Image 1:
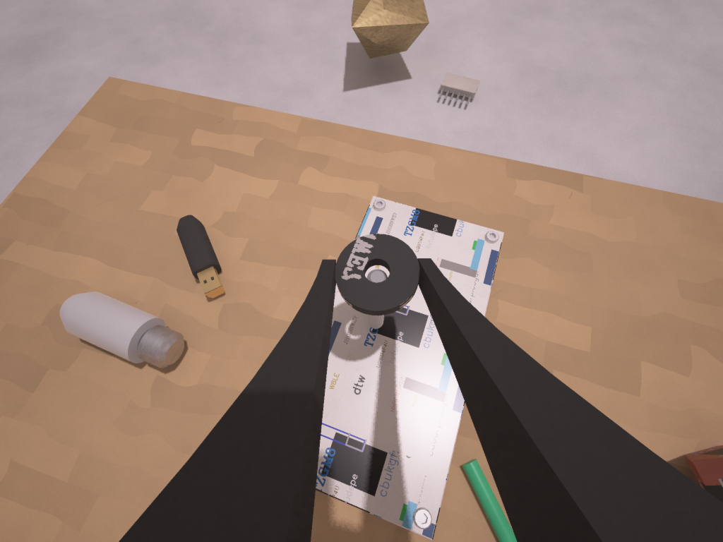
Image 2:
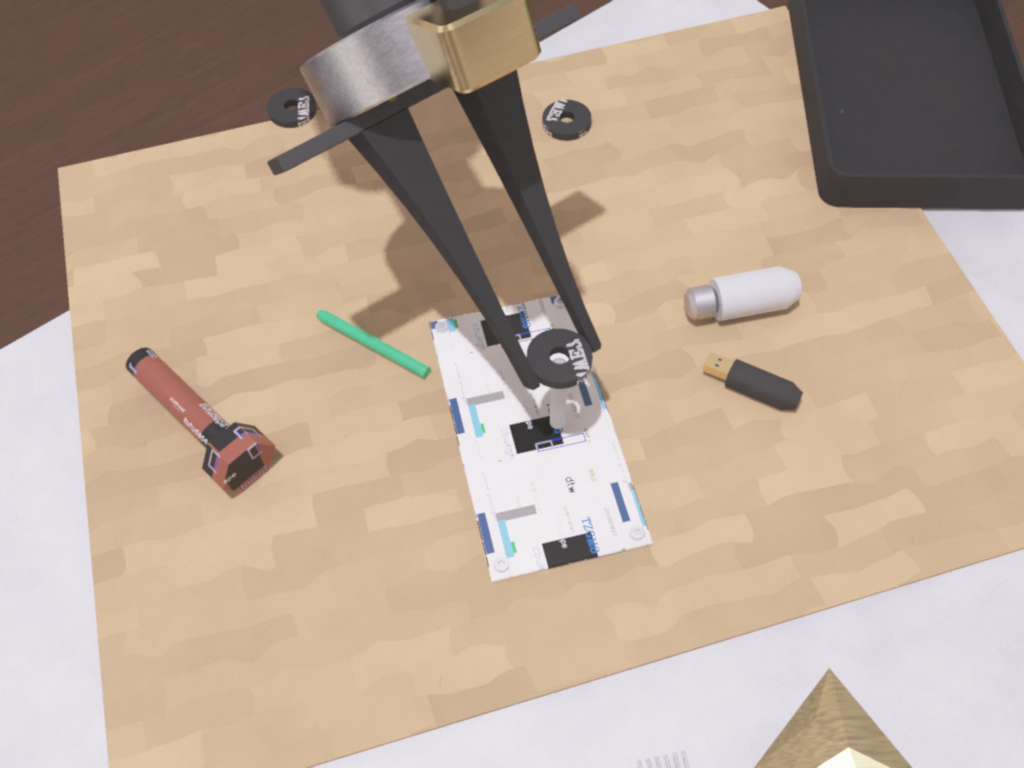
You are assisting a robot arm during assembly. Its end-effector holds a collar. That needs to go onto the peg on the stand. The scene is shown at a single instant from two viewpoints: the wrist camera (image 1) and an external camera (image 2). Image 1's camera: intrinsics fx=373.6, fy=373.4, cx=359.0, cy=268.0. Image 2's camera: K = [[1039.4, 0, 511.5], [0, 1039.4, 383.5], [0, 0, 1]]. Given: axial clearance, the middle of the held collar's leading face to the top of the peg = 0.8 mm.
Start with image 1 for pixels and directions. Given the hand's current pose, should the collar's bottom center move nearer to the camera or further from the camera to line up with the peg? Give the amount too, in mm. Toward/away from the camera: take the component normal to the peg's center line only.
further, 0.2 mm
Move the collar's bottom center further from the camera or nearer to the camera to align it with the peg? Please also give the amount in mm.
further, 0.2 mm
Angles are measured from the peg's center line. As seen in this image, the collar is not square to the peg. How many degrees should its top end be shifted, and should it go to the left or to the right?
3 degrees, to the right
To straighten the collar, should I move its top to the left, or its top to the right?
Top to the right
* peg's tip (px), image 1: (377, 277)
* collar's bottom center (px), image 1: (377, 276)
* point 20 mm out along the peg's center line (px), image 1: (378, 248)
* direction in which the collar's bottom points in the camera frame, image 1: [0.07, 0.43, 0.90]
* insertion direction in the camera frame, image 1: [0.03, 0.43, 0.90]
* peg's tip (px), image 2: (559, 363)
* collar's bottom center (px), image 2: (558, 361)
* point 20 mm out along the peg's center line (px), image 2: (559, 335)
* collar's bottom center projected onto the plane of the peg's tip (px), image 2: (558, 362)
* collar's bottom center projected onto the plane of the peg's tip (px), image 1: (377, 277)
